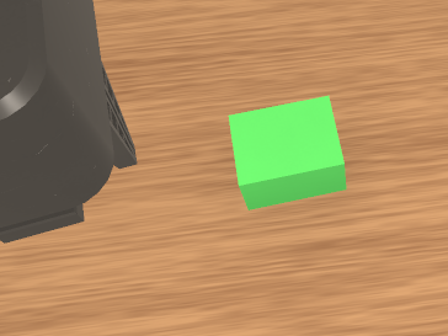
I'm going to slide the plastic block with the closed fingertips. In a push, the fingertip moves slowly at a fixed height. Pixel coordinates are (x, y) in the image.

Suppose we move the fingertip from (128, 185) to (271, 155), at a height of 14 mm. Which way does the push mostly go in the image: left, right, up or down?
right

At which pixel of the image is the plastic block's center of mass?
(288, 153)

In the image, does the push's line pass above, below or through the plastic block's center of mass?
Through it

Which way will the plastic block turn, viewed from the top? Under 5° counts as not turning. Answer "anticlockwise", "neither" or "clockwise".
neither
